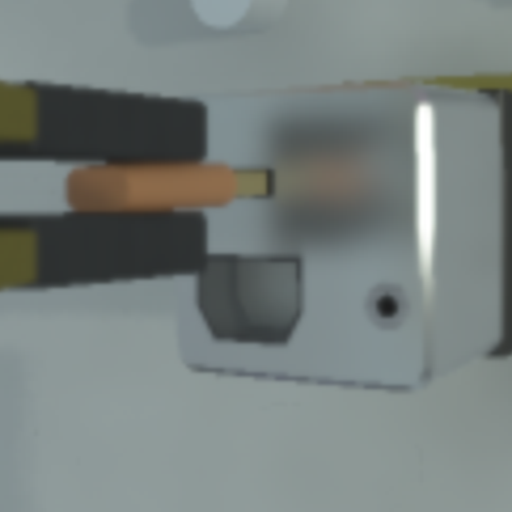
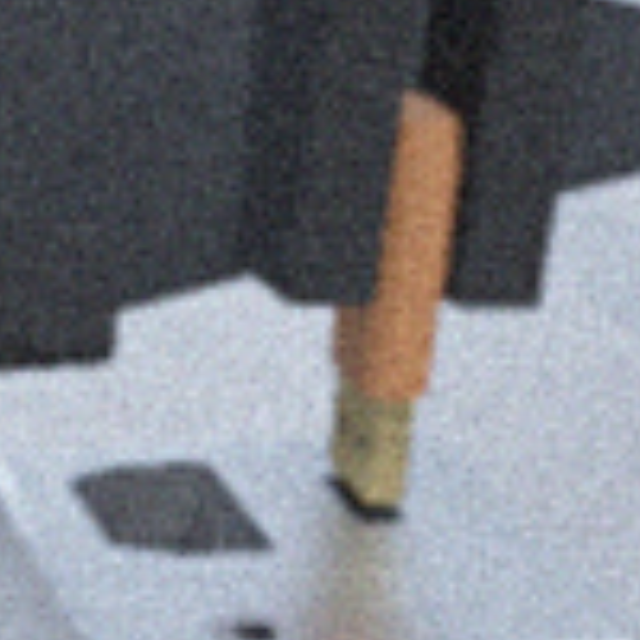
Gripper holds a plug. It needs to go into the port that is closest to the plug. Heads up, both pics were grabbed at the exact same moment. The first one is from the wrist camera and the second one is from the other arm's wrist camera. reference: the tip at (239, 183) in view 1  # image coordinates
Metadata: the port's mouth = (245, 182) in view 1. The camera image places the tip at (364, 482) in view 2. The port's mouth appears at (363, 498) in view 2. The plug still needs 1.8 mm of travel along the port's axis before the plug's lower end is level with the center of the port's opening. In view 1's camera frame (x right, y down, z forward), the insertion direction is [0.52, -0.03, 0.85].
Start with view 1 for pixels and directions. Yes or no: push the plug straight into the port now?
Yes. It's lined up and straight, so slide it straight in.
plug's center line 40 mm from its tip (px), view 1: (102, 189)
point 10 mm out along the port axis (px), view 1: (215, 184)
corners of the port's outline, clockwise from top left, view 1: (218, 170), (273, 169), (273, 195), (218, 196)
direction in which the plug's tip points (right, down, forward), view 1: [0.52, -0.03, 0.85]
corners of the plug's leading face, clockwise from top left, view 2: (325, 462), (364, 460), (404, 504), (365, 505)
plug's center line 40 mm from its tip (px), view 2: (408, 121)
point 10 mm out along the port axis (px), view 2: (373, 411)
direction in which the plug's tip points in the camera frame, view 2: [-0.09, 0.90, 0.42]
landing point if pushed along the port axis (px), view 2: (362, 497)
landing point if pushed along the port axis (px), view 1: (244, 182)
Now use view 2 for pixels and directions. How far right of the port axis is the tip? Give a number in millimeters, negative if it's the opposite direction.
0.0
